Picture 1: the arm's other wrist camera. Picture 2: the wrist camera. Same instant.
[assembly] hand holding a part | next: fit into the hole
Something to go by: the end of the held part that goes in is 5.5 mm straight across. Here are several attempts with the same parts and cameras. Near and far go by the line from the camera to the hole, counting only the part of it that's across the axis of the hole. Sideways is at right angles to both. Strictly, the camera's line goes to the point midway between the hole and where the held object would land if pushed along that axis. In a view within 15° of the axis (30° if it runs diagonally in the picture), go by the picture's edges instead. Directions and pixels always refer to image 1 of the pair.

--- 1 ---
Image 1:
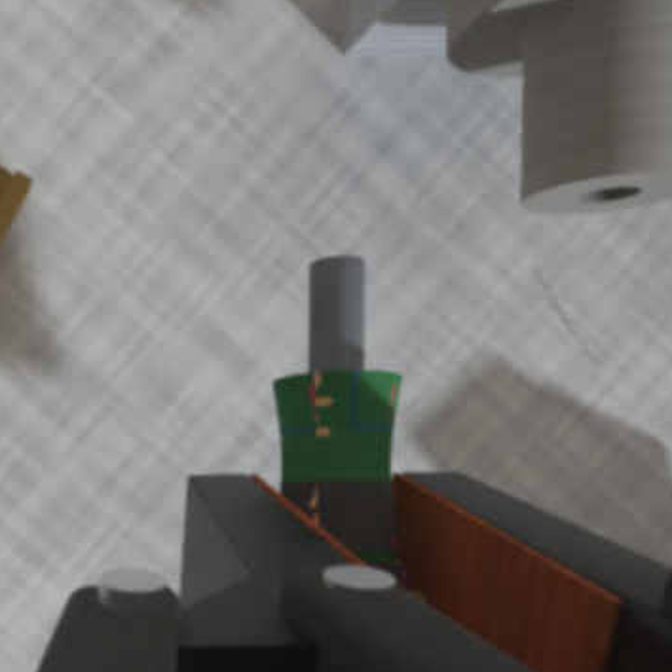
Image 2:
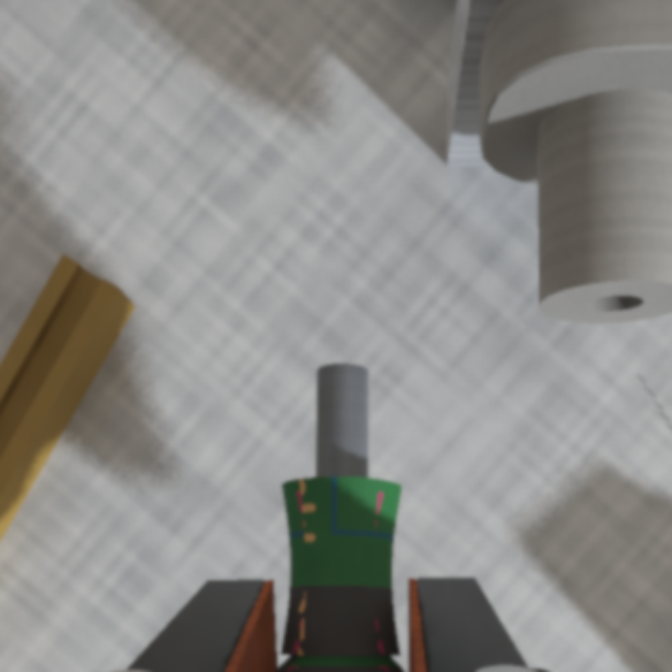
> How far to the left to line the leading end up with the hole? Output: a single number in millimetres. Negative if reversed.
-25
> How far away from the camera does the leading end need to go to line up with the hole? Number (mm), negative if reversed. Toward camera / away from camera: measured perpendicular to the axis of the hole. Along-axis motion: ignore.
14
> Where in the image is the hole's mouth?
[608, 195]

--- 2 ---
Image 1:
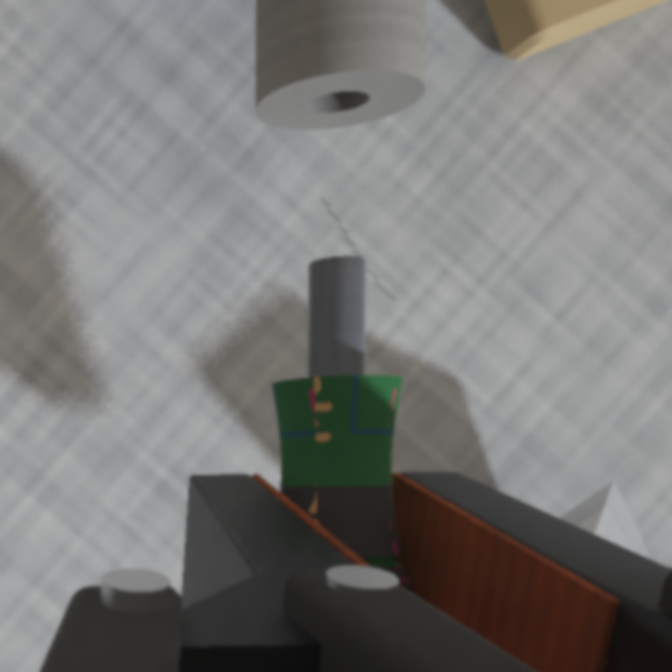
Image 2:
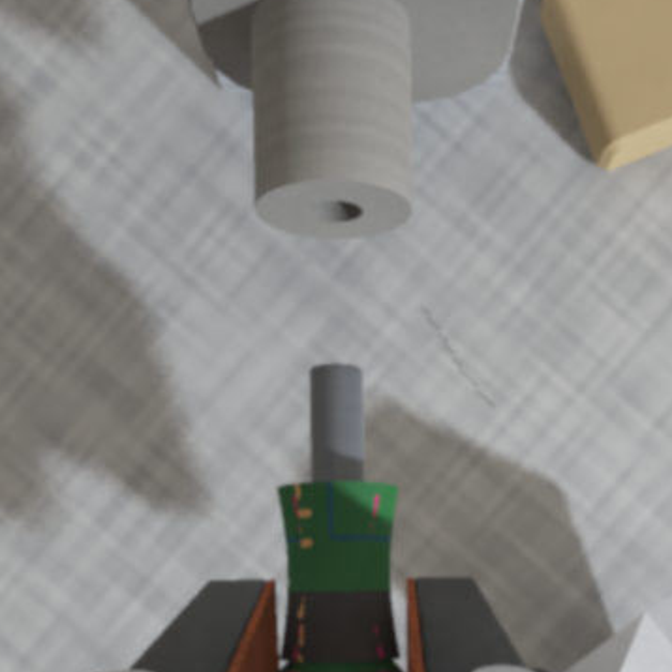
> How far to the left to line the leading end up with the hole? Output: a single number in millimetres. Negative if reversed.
0
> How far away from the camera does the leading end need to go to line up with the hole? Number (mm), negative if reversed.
0
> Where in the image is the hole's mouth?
[338, 102]

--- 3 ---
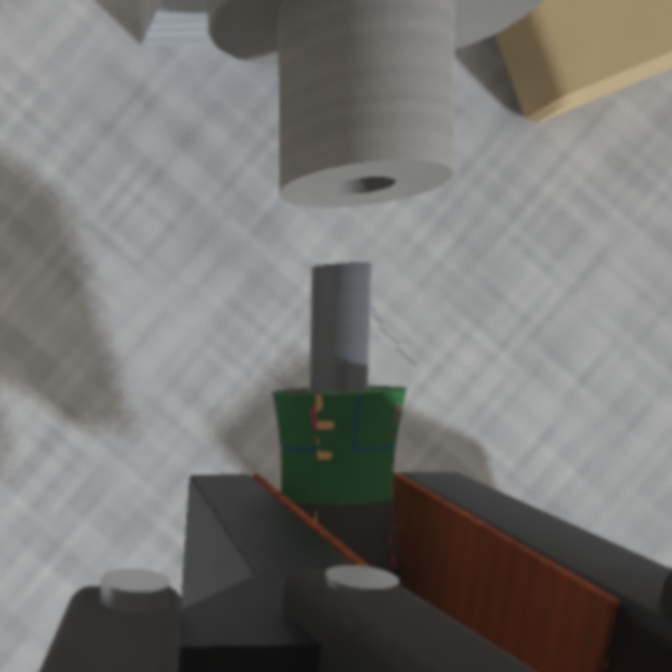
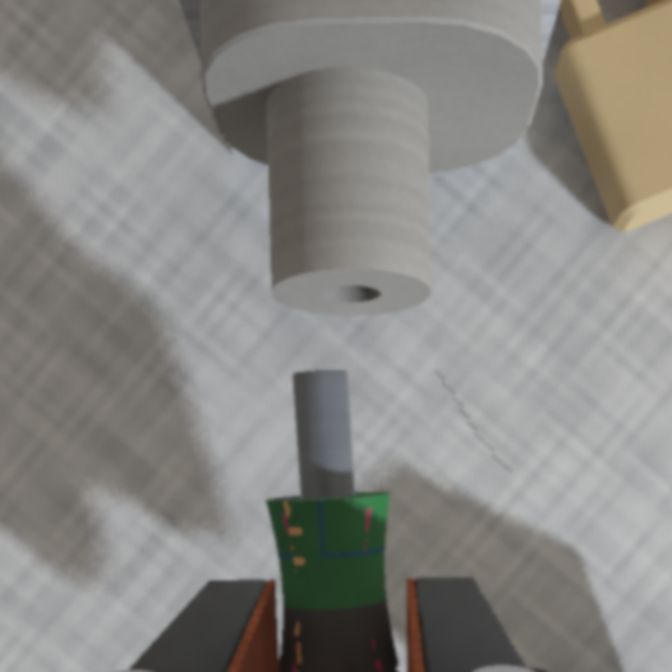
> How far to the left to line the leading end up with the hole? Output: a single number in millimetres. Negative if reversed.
-2
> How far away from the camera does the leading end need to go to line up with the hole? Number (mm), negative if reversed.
3
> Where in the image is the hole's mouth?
[363, 185]

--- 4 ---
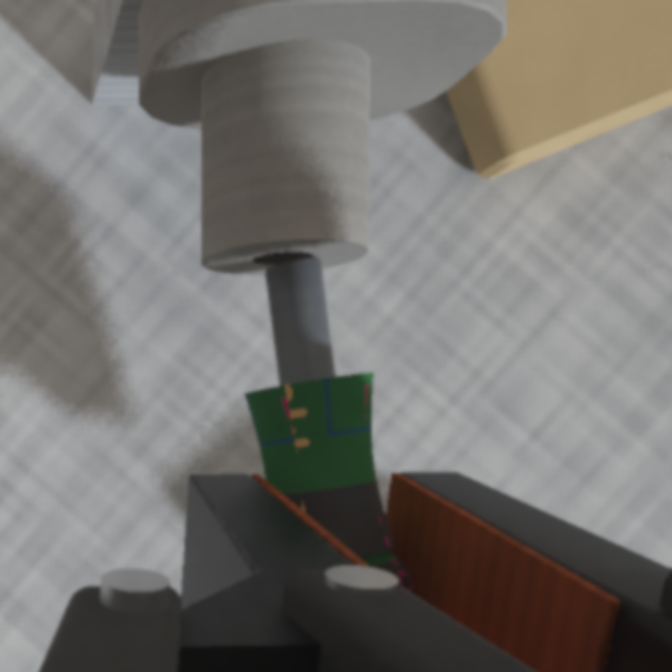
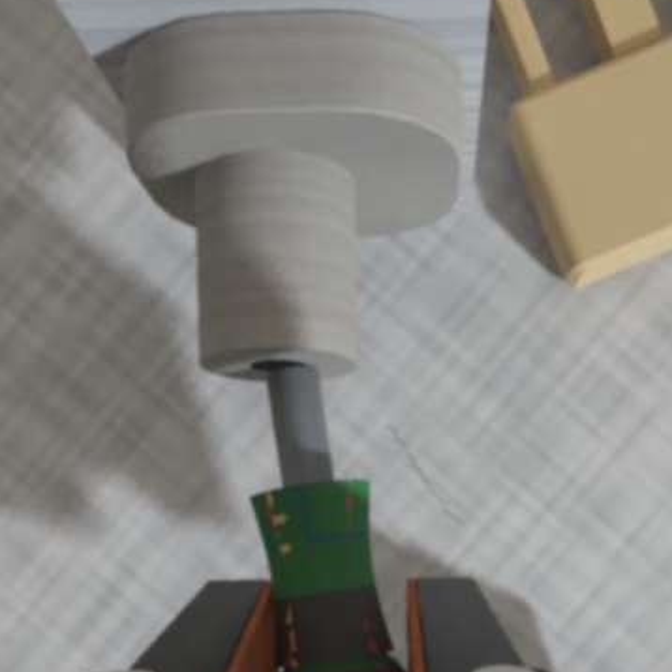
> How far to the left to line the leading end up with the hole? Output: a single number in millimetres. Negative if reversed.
1
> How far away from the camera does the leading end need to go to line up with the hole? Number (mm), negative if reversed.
-1
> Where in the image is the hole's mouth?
[282, 258]
